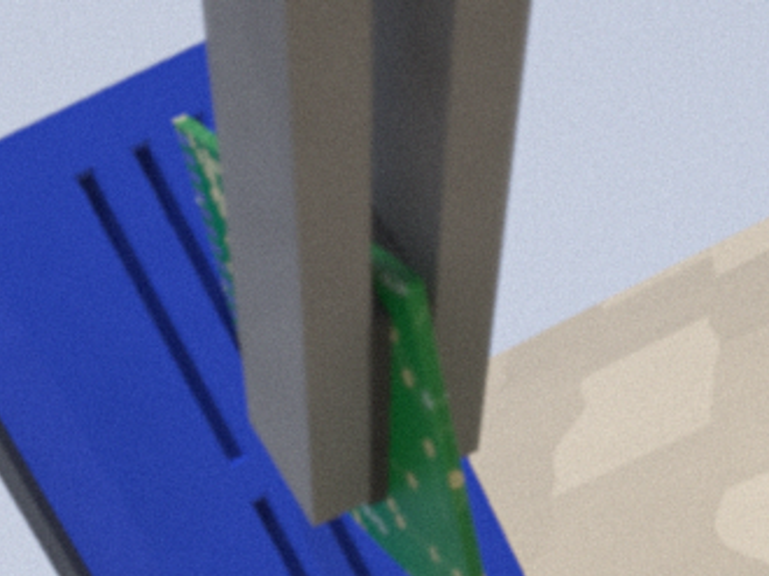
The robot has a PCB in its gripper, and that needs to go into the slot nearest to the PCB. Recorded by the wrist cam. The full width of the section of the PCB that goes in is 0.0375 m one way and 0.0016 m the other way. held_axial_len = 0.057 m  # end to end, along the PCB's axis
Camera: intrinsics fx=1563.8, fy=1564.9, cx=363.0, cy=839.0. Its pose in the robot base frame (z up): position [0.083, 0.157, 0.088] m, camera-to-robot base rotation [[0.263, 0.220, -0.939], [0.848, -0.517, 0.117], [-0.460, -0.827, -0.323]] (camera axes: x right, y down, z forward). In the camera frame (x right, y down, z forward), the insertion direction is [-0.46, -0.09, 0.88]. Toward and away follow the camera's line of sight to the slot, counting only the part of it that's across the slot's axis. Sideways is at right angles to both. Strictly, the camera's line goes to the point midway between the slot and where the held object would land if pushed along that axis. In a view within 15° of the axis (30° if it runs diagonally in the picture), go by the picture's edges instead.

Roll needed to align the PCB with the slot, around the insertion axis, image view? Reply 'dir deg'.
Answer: ccw 2
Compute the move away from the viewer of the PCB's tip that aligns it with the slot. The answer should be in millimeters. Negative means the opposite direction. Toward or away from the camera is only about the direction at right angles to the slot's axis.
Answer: -0.1
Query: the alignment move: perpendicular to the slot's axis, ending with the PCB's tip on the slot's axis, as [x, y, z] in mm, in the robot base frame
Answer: [0.0, -0.1, 0.1]
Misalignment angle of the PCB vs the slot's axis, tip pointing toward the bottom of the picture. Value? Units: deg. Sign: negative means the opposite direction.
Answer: -25
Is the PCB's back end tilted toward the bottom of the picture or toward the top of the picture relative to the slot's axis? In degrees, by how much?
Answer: down, 25°
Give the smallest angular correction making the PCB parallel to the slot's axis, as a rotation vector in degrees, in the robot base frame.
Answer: [6, -25, 14]
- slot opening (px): (164, 321)
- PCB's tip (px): (229, 284)
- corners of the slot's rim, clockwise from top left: (78, 178), (93, 170), (245, 455), (232, 463)
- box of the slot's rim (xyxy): [78, 170, 245, 463]
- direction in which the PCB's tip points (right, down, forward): [-0.42, -0.56, 0.72]
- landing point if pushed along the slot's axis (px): (165, 321)
